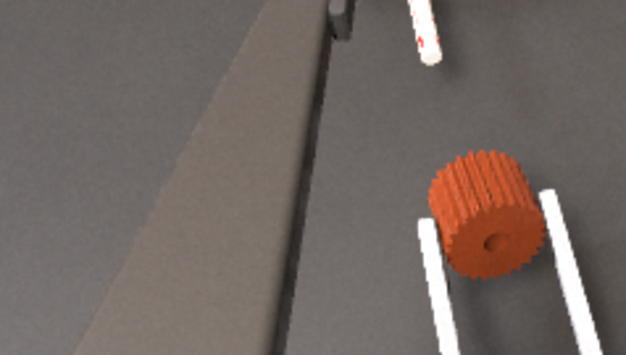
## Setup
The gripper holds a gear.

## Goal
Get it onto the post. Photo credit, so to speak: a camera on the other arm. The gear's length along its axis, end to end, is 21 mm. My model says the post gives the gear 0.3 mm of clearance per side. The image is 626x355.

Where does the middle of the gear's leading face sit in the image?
(476, 187)

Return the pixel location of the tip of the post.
(432, 58)

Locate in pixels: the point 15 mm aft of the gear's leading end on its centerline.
(490, 225)

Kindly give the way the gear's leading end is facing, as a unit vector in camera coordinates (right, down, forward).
[-0.28, -0.52, 0.80]

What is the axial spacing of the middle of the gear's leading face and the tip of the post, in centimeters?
4.8

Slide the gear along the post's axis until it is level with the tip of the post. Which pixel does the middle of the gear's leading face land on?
(445, 54)

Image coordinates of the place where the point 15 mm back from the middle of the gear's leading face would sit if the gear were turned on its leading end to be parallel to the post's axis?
(487, 235)

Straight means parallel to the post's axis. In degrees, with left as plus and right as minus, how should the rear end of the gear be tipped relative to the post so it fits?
+5°

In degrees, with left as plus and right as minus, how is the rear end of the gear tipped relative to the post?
-5°

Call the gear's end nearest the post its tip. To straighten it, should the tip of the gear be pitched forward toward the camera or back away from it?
The tip should be pitched forward toward the camera.

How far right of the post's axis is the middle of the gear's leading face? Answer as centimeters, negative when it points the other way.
0.4

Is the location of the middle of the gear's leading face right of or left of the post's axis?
Right
